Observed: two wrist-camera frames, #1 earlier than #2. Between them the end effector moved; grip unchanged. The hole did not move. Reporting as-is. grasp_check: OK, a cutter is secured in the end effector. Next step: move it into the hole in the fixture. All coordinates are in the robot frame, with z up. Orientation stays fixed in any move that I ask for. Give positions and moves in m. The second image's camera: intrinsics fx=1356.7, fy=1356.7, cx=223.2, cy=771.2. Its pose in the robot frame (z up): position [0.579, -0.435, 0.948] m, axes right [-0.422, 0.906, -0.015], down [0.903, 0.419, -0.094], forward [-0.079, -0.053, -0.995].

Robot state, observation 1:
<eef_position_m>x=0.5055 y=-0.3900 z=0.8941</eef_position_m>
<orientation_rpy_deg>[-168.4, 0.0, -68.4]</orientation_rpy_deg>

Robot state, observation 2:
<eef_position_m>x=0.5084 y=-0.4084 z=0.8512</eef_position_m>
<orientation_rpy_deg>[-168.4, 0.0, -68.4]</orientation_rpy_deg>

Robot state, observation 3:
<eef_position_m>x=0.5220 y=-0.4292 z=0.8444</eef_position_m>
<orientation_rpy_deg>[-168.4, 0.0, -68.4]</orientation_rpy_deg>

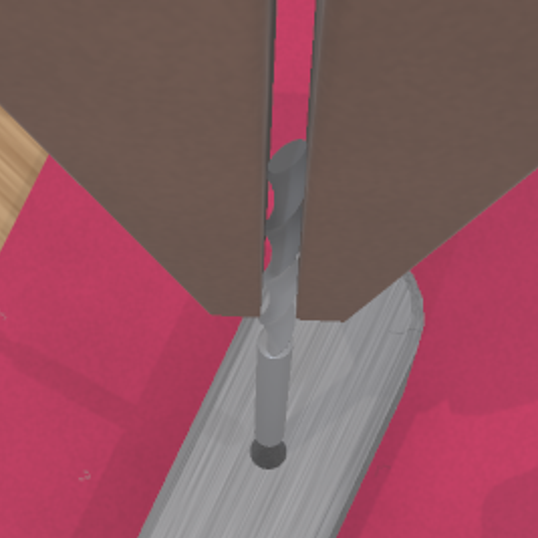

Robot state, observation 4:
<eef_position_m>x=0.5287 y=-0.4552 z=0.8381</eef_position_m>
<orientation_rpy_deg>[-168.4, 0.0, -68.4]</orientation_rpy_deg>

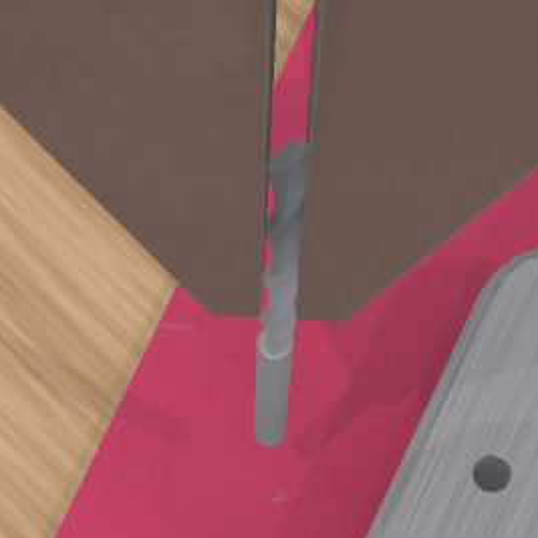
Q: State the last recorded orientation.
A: [-168.4, 0.0, -68.4]
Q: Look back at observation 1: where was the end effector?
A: x=0.5055 y=-0.3900 z=0.8941
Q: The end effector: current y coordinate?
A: -0.4552 m
